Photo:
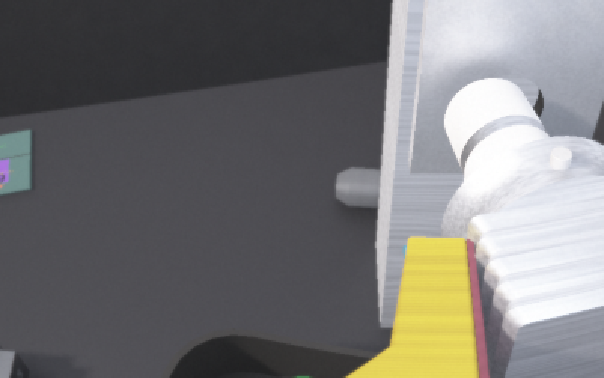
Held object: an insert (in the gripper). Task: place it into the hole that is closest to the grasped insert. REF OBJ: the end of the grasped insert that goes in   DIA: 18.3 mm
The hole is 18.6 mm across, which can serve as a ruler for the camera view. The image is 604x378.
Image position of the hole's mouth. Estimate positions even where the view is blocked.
[503, 109]
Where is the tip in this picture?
[484, 112]
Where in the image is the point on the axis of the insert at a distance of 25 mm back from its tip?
[524, 191]
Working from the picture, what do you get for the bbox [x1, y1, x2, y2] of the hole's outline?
[462, 75, 543, 141]
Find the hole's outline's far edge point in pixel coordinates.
[512, 138]
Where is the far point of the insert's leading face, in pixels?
[493, 141]
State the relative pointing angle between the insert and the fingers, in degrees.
14
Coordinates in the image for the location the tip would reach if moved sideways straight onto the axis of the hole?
[508, 123]
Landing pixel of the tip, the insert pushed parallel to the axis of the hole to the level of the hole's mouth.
[481, 99]
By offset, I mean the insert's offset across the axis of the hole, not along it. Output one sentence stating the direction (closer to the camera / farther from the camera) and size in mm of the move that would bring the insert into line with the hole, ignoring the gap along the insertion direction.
Move it 4.8 mm farther from the camera.
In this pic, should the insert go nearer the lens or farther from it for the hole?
Farther
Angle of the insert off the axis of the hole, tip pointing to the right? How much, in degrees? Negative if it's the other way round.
-7
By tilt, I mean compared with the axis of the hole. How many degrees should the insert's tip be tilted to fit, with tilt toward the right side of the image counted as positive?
7°
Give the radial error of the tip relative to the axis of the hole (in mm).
6.3
